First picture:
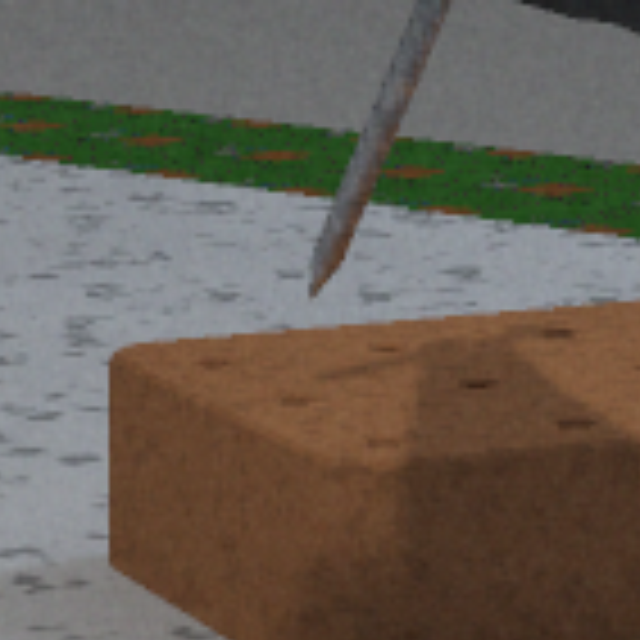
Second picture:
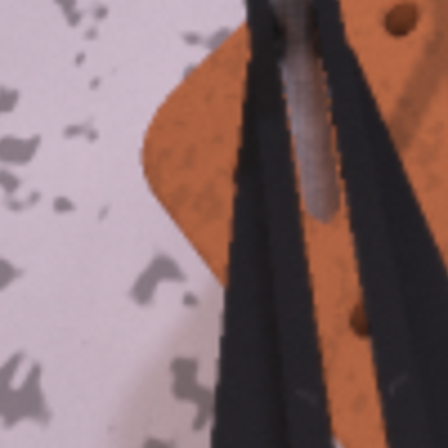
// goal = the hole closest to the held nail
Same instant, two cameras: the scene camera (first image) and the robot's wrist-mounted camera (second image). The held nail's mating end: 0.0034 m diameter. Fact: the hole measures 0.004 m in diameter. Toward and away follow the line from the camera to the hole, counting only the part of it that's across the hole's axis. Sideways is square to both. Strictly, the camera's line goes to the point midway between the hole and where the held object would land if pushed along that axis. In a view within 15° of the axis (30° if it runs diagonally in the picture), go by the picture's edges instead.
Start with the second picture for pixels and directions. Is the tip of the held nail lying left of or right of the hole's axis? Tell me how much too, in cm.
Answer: right, 0.30 cm
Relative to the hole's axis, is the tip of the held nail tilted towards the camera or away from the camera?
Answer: away
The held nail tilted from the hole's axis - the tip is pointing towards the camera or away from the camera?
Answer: away
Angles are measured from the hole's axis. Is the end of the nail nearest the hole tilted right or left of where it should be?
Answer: left
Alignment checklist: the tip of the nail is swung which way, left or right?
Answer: left
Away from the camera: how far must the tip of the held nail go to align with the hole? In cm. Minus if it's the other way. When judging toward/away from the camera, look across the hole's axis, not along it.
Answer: -0.26
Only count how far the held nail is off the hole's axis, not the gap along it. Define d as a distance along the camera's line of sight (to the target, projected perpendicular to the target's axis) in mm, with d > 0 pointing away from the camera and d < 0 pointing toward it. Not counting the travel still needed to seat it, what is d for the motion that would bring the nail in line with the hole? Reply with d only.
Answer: -2.6
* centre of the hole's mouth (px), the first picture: (293, 399)
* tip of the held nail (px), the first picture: (310, 298)
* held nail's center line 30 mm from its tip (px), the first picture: (416, 43)
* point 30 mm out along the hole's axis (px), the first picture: (300, 116)
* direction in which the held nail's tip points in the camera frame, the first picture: [-0.30, 0.75, 0.59]
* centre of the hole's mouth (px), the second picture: (366, 315)
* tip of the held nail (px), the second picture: (325, 222)
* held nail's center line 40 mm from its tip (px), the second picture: (297, 36)
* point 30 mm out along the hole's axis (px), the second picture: (220, 157)
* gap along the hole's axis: 1.03 cm
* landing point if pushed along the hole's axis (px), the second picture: (372, 273)
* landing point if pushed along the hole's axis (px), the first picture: (307, 392)
